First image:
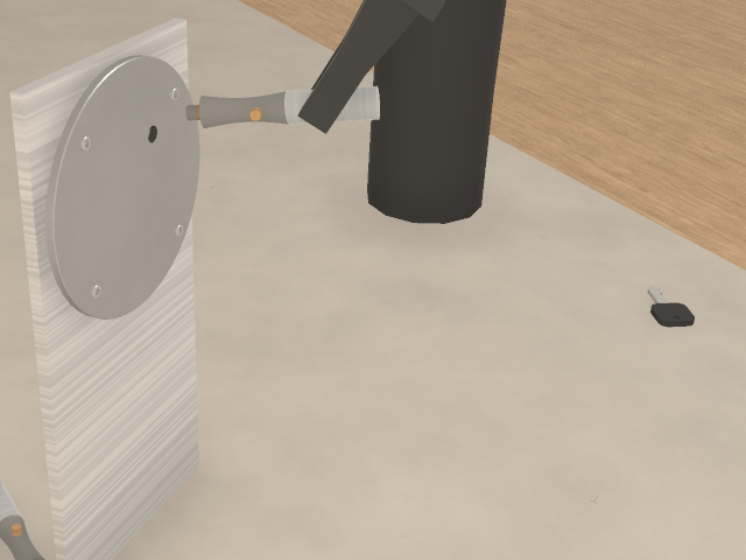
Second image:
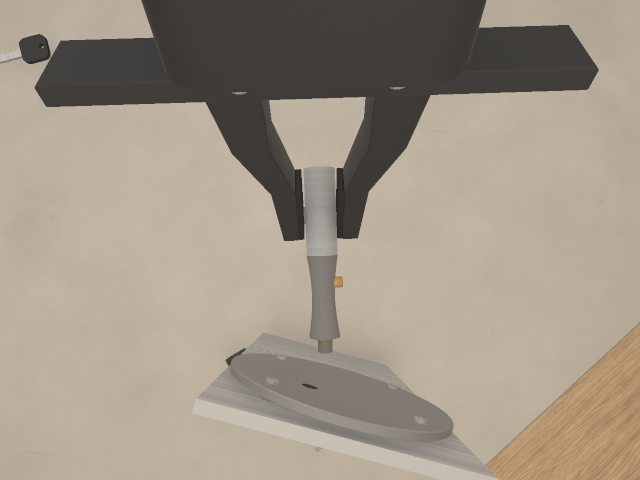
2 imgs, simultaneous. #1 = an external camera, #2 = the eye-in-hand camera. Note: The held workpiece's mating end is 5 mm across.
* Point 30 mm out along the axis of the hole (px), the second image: (330, 306)
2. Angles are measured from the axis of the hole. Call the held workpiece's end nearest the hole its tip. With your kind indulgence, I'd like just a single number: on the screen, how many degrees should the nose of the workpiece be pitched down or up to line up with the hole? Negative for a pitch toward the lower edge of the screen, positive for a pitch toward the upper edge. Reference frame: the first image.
+14°
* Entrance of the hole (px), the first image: (152, 134)
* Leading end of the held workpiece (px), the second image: (325, 351)
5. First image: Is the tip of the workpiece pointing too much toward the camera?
Yes
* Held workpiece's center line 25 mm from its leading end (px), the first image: (261, 109)
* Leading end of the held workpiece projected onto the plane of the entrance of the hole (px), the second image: (314, 394)
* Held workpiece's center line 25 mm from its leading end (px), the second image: (322, 279)
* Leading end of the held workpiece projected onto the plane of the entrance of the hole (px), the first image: (148, 105)
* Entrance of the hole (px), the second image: (309, 386)
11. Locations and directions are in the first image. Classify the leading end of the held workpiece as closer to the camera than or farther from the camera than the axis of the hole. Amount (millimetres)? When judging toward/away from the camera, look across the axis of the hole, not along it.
5.8 mm closer
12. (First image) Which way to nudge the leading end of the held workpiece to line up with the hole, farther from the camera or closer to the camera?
Farther
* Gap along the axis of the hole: 14.9 mm
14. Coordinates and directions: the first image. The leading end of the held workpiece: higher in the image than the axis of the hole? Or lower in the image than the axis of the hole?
Higher
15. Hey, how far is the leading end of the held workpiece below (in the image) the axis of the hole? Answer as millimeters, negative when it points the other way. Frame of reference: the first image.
-9.2
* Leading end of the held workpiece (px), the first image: (187, 112)
